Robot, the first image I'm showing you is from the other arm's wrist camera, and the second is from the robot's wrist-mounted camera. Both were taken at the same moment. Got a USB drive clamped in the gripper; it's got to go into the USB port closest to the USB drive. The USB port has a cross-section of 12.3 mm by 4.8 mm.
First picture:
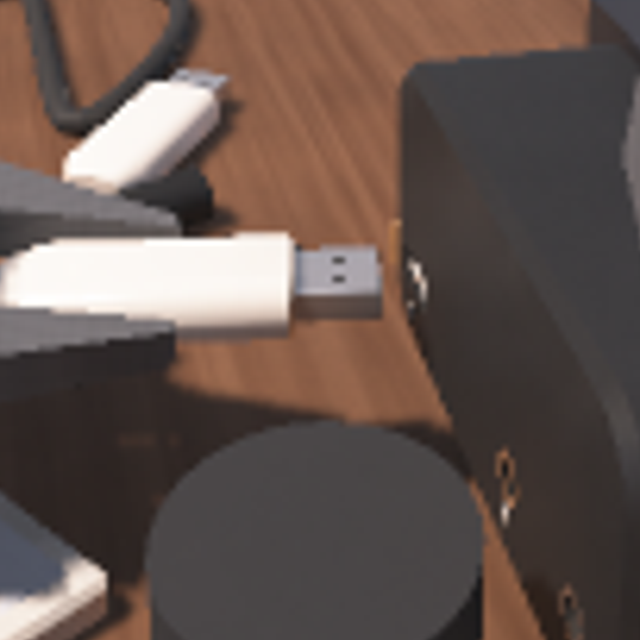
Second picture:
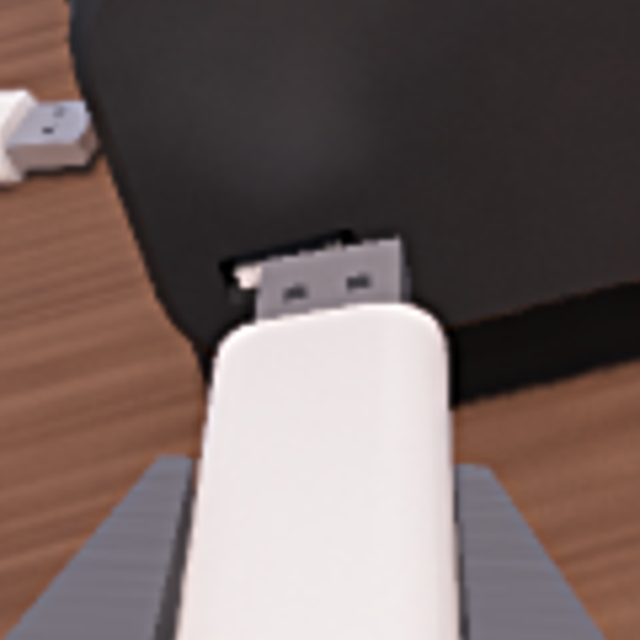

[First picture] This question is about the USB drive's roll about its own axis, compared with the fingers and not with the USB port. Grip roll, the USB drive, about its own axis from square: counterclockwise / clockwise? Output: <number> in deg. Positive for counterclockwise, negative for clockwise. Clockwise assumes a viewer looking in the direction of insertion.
+14
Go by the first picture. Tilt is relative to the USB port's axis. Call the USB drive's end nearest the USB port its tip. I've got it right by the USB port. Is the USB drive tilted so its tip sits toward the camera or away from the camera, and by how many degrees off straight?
Tip toward the camera, 8°
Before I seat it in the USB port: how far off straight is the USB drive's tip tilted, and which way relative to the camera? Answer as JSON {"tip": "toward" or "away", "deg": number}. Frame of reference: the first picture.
{"tip": "toward", "deg": 8}
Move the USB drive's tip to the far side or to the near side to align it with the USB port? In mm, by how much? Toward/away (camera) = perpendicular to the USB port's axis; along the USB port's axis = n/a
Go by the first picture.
5 mm to the far side
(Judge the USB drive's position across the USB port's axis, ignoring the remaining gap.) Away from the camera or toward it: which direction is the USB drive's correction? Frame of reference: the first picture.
Away from the camera.
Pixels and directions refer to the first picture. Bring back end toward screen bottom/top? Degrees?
Toward screen bottom, 5°
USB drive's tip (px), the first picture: (380, 282)
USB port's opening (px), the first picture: (414, 277)
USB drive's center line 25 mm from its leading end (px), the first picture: (198, 289)
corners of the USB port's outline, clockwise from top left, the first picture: (404, 241), (425, 285), (425, 314), (404, 269)
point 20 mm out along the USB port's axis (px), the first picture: (274, 294)
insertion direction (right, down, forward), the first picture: [0.98, -0.09, 0.19]
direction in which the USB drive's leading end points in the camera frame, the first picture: [1.00, -0.03, 0.05]
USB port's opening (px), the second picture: (290, 266)
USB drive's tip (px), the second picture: (335, 269)
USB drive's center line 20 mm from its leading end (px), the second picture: (328, 423)
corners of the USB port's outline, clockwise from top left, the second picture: (216, 260), (352, 227), (363, 271), (231, 304)
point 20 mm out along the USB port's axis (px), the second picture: (316, 403)
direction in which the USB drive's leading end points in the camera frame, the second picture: [-0.02, -0.68, 0.73]
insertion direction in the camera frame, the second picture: [-0.17, -0.65, 0.74]
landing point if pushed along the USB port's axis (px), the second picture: (327, 234)
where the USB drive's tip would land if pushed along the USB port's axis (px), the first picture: (421, 277)
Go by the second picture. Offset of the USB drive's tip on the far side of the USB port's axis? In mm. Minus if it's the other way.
-3
